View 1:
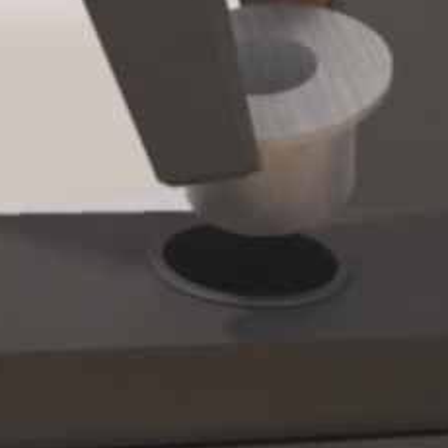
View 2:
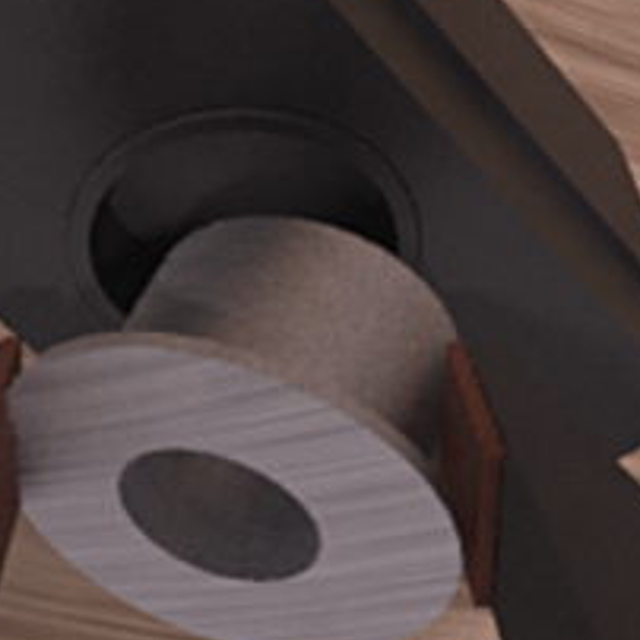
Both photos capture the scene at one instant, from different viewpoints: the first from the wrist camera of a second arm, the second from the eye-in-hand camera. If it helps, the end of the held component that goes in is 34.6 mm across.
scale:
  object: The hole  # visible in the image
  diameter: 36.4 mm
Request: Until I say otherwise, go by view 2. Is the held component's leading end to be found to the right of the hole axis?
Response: yes
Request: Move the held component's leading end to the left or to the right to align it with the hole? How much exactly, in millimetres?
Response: left, 6.4 mm
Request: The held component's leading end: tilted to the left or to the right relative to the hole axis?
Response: right
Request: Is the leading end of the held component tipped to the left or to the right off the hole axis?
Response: right
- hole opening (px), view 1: (249, 256)
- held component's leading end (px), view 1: (267, 180)
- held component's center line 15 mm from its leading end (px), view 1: (265, 119)
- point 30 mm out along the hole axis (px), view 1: (262, 115)
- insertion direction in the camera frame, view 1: [-0.04, 0.91, 0.41]
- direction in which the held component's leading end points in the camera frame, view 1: [0.11, 0.74, 0.67]
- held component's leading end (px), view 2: (304, 337)
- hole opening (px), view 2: (243, 252)
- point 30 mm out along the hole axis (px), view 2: (245, 440)
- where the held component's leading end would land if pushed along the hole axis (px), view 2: (298, 251)
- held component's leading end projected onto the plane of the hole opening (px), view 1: (261, 245)
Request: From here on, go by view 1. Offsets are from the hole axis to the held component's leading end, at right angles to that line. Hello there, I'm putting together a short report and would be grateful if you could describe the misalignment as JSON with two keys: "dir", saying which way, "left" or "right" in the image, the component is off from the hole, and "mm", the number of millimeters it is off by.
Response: {"dir": "right", "mm": 2.1}
